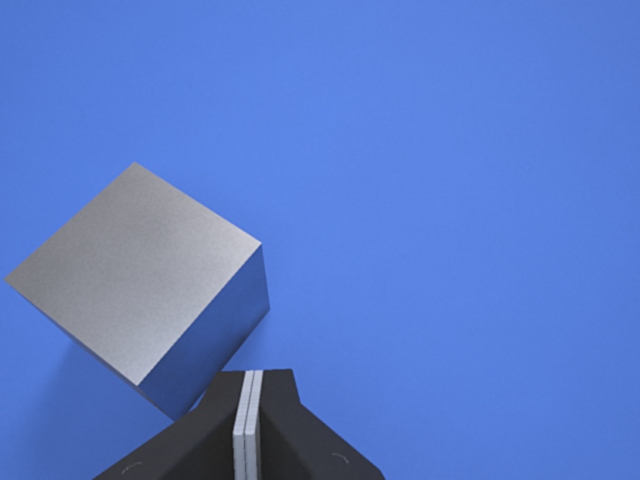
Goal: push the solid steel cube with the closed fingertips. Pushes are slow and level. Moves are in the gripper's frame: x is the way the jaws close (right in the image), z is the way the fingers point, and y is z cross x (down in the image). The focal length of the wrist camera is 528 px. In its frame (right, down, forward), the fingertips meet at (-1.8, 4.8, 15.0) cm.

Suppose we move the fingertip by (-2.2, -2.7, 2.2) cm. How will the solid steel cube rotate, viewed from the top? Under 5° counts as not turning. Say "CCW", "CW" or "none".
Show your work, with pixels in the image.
The push goes from (256, 409) to (188, 298).
In the image, it goes mostly up.
The center of mass is at (156, 296). Projected to the push's height, it's at (150, 285).
The push's line passes right of the center of mass.
Pushing up, right of the center of mass, turns it counterclockwise.
Answer: CCW
